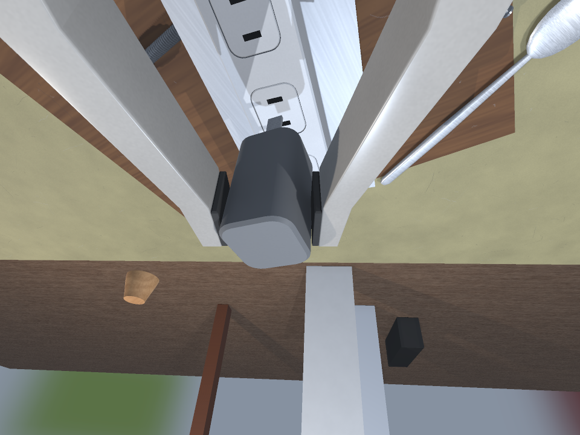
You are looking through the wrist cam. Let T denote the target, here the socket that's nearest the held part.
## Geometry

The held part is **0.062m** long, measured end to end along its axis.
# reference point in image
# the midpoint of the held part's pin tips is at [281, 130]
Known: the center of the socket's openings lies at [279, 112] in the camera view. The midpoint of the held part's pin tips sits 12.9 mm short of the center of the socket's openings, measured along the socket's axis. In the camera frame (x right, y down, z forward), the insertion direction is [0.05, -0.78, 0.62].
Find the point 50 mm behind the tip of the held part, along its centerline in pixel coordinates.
[269, 218]
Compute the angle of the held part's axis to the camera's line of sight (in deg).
35.9°
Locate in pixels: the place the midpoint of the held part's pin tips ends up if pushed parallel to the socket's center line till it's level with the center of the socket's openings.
[283, 113]
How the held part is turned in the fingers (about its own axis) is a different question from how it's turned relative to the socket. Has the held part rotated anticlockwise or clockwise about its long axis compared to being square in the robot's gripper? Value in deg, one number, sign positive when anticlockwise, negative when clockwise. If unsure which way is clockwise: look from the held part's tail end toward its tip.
20.3
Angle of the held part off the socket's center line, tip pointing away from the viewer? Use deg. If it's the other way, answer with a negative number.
0.0
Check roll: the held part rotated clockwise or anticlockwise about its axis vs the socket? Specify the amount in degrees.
Anticlockwise, 4.7°
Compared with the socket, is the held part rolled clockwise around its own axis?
No
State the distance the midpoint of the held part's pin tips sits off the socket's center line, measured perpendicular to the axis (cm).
0.20 cm
